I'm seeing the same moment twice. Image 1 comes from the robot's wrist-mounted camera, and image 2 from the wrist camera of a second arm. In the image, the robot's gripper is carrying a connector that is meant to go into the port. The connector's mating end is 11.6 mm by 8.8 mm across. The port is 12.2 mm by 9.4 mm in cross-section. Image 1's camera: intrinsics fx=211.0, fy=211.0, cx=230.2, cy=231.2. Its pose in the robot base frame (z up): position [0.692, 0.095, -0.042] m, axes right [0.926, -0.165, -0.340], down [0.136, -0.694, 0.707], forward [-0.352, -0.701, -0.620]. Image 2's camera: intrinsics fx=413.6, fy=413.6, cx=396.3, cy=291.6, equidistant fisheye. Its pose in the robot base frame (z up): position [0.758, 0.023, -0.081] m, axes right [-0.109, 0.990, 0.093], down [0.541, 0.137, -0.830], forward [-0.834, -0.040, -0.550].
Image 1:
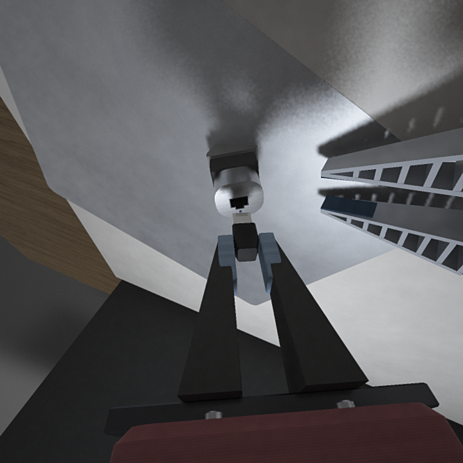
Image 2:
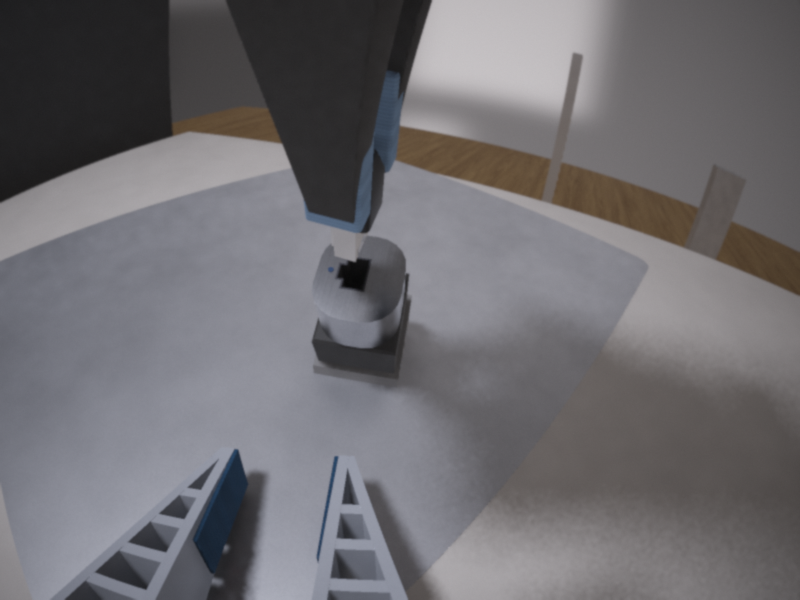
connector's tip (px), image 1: [241, 216]
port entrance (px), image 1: [239, 202]
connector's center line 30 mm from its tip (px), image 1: [246, 249]
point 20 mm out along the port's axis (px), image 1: [242, 220]
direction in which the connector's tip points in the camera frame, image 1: [-0.06, -0.67, 0.74]
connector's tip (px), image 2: [351, 245]
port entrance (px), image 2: [355, 273]
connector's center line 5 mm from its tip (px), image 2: [351, 234]
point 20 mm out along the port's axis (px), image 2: [352, 235]
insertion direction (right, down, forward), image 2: [-0.03, 0.52, 0.85]
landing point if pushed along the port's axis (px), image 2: [354, 272]
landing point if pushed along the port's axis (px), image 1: [238, 202]
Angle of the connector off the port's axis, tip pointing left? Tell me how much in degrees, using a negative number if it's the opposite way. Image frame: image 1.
-1
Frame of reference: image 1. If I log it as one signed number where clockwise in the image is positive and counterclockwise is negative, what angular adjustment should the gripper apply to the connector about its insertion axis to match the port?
-7°
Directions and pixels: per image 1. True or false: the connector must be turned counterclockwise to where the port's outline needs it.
True
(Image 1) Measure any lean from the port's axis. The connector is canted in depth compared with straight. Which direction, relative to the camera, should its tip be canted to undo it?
Toward the camera
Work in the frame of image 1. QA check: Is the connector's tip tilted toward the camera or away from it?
The tip is tilted 3° away from the camera.
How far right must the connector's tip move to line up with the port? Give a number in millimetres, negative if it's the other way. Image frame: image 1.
0.4
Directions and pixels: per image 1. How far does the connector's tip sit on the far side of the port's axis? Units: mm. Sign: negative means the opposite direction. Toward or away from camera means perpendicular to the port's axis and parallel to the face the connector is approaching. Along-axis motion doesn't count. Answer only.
0.6
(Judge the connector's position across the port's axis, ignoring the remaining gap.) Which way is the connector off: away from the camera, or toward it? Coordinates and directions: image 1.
away
